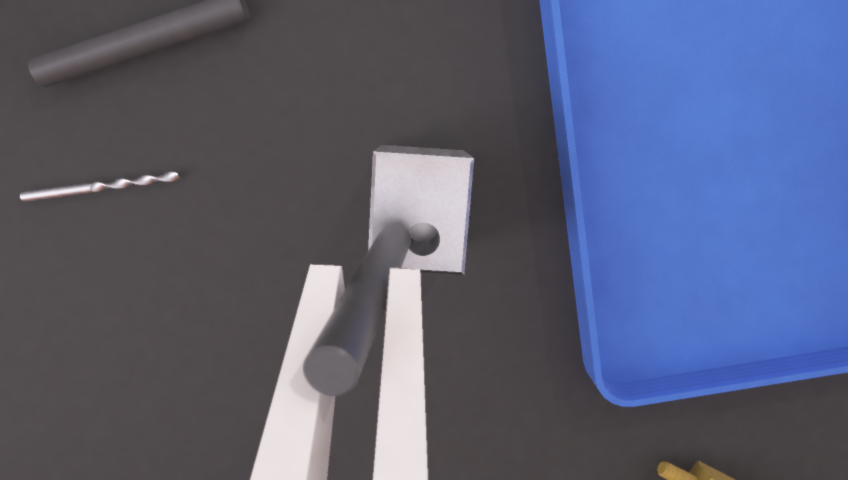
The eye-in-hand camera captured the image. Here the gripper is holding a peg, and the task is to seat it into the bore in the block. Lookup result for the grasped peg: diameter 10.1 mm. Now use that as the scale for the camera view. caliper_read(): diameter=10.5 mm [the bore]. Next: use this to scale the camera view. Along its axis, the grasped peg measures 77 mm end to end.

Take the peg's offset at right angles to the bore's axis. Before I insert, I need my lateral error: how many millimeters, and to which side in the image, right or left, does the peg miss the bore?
9 mm, left
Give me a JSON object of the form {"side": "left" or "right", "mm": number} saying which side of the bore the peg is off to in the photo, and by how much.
{"side": "left", "mm": 9}
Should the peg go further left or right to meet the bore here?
right
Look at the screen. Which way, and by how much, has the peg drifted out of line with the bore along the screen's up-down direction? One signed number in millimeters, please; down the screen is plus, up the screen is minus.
-1 mm
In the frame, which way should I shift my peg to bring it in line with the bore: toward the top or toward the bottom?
bottom
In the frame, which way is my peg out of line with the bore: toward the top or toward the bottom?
top
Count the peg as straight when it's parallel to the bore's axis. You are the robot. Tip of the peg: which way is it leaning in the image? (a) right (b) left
a
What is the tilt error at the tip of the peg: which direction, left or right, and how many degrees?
Right, 6°
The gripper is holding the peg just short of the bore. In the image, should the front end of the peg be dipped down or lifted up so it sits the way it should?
down
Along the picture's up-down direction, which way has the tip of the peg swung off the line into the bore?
Upward
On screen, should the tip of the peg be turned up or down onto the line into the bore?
down
